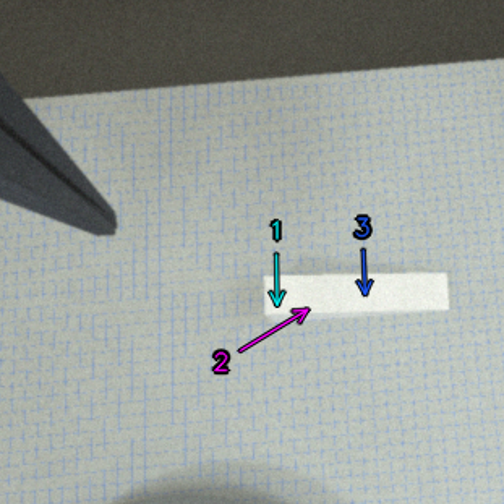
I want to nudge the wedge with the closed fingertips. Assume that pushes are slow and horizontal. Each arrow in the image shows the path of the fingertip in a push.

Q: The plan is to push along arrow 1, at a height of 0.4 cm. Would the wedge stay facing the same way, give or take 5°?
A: No.

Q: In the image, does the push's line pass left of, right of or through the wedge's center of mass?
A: Left of it

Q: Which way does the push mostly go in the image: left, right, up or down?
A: down

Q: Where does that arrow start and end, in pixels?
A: From (276, 254) to (277, 304)
